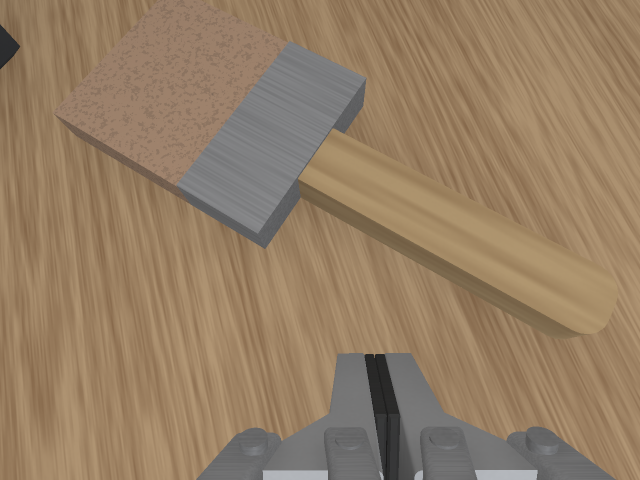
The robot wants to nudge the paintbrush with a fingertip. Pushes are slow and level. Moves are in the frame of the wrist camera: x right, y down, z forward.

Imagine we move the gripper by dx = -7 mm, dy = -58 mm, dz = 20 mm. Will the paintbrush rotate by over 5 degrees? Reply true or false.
true
